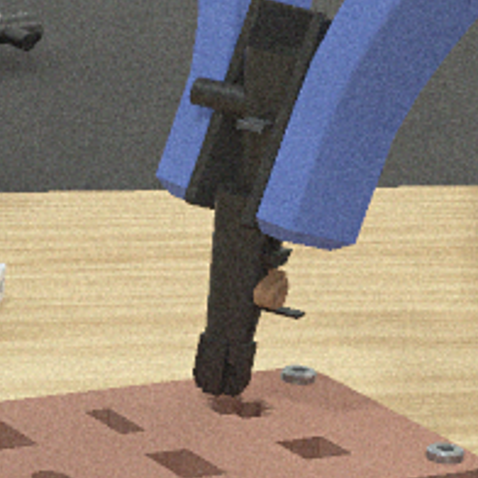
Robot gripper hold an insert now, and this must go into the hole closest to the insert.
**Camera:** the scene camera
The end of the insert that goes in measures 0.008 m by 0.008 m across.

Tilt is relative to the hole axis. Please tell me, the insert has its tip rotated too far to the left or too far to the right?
Too far to the left.
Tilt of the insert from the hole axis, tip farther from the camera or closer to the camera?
closer
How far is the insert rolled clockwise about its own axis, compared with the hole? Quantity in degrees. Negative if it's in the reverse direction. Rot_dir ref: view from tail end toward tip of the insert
-31
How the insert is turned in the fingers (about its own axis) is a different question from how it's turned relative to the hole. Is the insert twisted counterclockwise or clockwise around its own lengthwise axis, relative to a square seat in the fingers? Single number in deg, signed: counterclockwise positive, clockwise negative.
+26
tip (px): (218, 390)
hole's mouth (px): (239, 406)
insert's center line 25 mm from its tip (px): (249, 229)
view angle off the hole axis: 72 degrees
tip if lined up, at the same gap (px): (241, 396)
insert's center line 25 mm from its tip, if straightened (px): (238, 230)
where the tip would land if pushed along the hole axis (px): (217, 400)
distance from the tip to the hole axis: 4 mm
